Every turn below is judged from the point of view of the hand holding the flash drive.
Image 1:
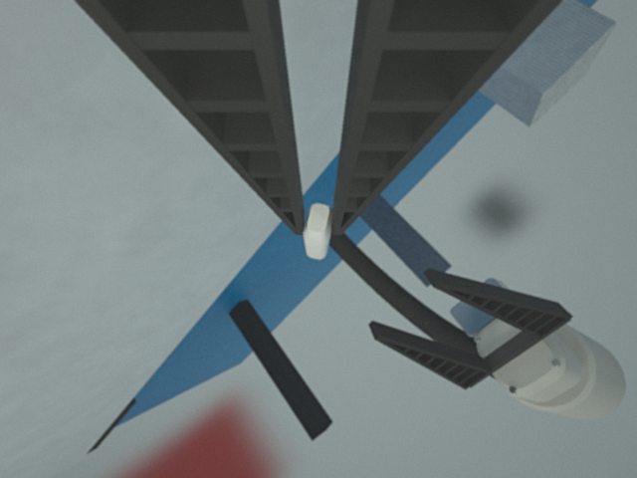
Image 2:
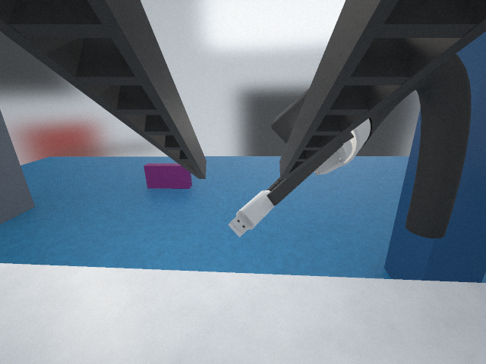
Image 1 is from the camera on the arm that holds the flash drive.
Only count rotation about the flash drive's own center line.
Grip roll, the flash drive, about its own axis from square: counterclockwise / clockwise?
Clockwise
